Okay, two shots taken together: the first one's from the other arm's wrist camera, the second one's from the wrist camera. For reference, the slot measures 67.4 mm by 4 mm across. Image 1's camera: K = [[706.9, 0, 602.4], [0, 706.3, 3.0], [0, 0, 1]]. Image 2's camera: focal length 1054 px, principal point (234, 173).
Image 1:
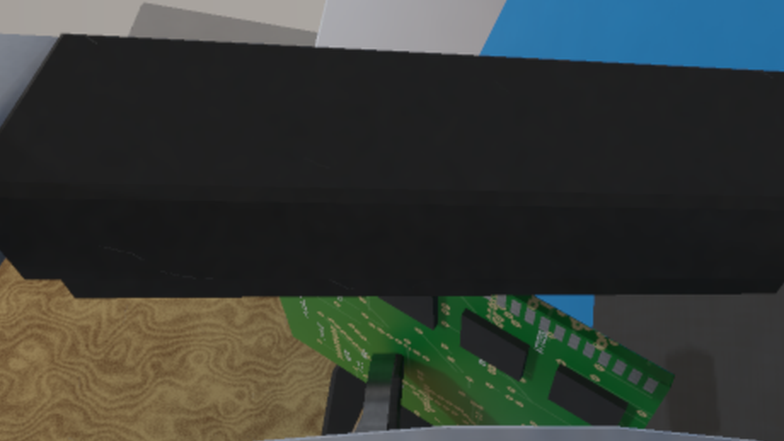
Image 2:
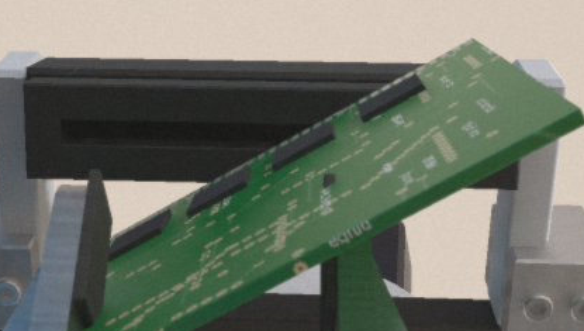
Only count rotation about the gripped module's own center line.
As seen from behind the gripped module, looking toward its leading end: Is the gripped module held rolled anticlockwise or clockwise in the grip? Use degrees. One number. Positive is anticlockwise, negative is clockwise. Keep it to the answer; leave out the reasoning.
30
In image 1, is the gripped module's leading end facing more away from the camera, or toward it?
toward
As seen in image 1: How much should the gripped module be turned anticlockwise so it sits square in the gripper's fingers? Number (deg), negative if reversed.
30
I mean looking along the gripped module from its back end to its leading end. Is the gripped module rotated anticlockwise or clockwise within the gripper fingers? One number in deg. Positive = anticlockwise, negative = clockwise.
30
